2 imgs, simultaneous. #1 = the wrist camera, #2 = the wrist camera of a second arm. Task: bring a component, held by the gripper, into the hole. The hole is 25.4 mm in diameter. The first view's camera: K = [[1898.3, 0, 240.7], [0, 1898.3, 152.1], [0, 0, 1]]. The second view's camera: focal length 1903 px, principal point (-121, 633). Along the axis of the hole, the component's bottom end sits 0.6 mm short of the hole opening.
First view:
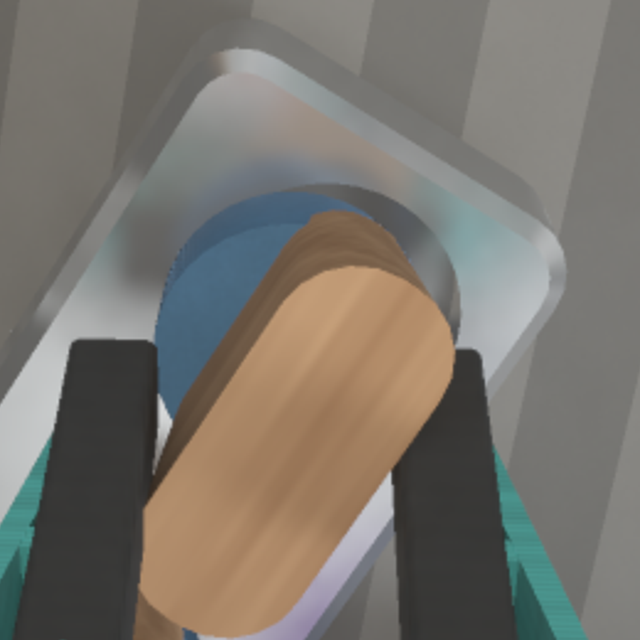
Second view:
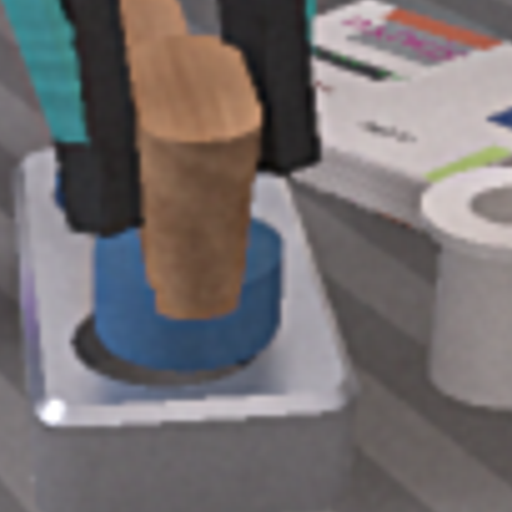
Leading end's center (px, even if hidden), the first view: (292, 313)
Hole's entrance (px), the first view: (327, 312)
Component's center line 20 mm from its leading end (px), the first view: (290, 392)
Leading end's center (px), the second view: (186, 327)
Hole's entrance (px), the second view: (166, 338)
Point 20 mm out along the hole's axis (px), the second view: (168, 198)
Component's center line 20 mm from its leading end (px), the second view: (189, 186)
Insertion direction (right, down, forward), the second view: [0.08, 0.79, 0.60]
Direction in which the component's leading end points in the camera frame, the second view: [0.08, 0.79, 0.60]
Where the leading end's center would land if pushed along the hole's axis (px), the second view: (186, 331)
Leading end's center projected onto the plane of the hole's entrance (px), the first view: (292, 311)
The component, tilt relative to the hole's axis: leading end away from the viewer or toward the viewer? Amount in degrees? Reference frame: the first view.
0°
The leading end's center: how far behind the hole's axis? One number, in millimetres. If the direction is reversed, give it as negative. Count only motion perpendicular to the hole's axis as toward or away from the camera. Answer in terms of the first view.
0
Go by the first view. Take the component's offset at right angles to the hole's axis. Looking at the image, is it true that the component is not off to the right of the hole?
Yes
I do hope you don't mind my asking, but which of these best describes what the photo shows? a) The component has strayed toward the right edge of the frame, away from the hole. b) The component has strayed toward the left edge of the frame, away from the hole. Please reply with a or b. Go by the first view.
b
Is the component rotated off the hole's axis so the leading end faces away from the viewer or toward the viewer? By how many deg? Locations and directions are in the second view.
0°
